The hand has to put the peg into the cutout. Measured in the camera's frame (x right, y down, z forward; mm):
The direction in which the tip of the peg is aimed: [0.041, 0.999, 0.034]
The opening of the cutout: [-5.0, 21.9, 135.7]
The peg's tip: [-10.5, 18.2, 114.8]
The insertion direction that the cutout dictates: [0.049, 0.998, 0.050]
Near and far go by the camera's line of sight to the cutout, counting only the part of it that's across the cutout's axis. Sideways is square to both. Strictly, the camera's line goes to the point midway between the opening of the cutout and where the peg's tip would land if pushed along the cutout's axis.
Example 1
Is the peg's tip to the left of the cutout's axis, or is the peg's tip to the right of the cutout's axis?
left
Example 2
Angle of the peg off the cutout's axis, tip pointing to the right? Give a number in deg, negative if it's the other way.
-1
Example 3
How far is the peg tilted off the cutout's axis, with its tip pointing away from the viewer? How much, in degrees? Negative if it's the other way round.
-1
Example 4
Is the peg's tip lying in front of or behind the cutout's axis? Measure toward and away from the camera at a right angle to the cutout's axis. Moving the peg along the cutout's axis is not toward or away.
in front
